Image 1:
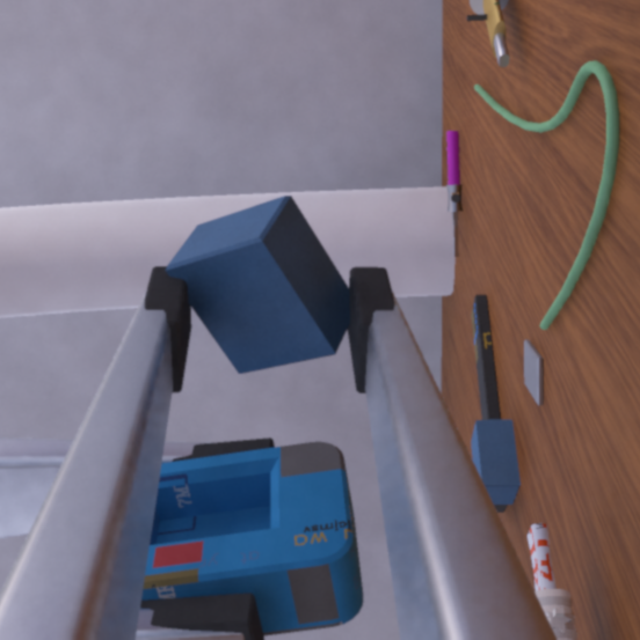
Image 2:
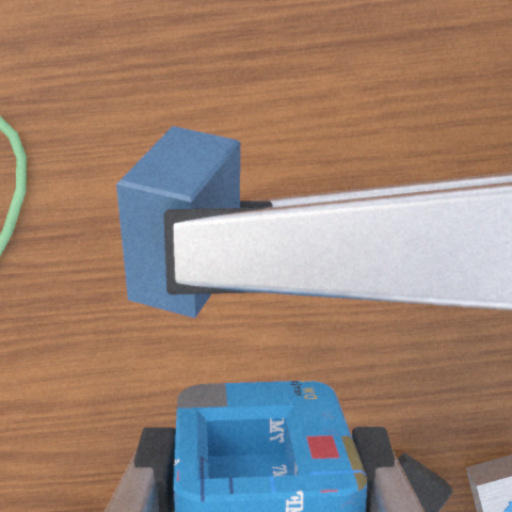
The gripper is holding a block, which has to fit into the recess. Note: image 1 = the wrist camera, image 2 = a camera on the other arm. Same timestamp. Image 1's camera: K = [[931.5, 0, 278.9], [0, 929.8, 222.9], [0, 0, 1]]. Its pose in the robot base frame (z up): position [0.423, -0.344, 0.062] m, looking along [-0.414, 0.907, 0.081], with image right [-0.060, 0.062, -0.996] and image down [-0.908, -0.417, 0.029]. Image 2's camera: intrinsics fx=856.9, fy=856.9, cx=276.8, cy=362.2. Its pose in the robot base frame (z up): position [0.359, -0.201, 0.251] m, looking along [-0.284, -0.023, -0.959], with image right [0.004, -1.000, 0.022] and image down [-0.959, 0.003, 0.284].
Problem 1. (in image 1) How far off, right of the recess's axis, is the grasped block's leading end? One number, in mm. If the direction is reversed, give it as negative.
25.0

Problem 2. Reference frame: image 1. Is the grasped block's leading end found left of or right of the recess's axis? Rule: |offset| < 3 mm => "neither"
Right

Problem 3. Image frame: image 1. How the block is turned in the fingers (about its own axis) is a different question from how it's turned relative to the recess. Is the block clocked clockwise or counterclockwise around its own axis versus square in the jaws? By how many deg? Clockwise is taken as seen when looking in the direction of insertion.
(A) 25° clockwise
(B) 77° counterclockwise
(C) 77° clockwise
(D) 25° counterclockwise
A

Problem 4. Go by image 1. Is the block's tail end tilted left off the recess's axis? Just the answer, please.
Yes

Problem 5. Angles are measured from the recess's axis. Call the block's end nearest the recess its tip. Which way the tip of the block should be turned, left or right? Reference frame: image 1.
It should be turned to the left.

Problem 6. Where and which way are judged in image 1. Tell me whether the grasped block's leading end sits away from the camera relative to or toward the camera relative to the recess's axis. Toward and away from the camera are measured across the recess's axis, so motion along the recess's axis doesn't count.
Away

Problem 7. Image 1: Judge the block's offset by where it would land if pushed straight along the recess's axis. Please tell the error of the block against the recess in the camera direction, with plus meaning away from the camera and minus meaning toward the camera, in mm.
+8.3 mm

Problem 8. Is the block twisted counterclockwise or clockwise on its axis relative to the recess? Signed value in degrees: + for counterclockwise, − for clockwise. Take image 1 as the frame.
-25
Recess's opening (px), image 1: (206, 500)
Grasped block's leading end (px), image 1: (300, 341)
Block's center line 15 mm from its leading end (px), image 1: (261, 283)
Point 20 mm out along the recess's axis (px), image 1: (185, 419)
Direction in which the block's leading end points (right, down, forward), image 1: [0.50, 0.79, 0.36]
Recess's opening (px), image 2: (250, 439)
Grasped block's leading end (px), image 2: (185, 278)
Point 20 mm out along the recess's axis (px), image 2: (249, 344)
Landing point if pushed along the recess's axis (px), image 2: (189, 391)
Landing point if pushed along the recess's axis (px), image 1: (319, 446)

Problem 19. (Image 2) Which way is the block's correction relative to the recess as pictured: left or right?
Right

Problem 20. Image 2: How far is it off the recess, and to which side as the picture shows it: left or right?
12.3 mm to the left
